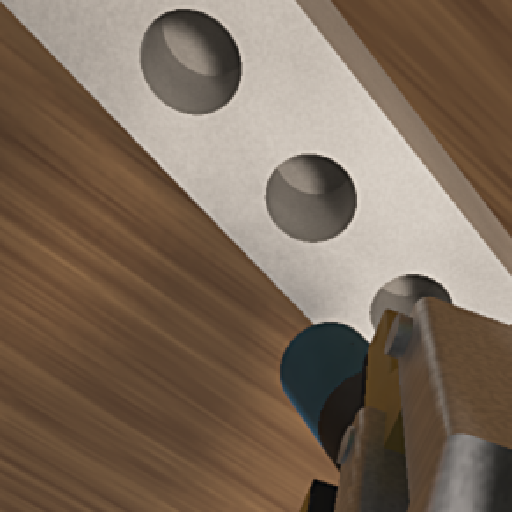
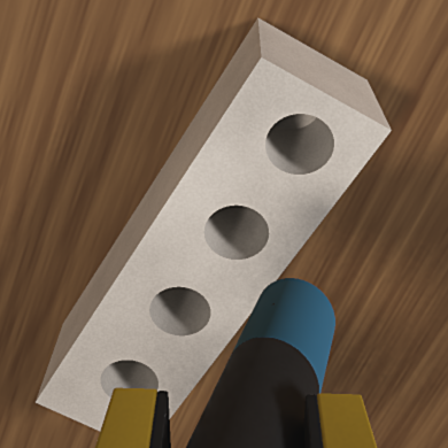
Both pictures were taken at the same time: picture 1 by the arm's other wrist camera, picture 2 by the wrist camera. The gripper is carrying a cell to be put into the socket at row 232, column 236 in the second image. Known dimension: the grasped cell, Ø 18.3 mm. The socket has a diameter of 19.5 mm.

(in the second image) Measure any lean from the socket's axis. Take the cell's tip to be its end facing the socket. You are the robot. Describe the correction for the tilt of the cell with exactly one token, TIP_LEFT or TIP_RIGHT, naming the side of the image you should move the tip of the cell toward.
TIP_LEFT
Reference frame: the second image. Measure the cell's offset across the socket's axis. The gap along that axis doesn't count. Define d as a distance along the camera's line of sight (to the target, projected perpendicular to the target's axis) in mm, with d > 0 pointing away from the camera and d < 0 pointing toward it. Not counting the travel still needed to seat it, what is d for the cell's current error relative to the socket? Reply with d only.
-8.0
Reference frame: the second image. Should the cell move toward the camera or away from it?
away
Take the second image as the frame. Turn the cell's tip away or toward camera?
toward
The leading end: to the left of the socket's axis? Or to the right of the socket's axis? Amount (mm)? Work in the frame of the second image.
Right, 14.3 mm
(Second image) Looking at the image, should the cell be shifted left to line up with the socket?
Yes
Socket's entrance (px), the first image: (311, 199)
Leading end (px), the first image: (326, 367)
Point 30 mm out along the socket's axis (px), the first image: (306, 261)
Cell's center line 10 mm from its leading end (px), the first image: (342, 387)
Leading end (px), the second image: (295, 315)
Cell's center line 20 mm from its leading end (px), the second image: (277, 366)
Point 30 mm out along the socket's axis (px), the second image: (235, 307)
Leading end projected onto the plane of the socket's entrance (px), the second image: (283, 208)
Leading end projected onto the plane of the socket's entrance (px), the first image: (330, 269)
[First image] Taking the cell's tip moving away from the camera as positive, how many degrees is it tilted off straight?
12°
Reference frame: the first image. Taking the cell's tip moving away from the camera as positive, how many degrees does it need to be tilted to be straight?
-12°
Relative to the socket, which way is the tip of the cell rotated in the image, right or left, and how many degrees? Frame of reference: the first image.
Left, 18 degrees
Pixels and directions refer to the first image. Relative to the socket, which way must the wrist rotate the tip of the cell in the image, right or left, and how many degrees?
Right, 18 degrees
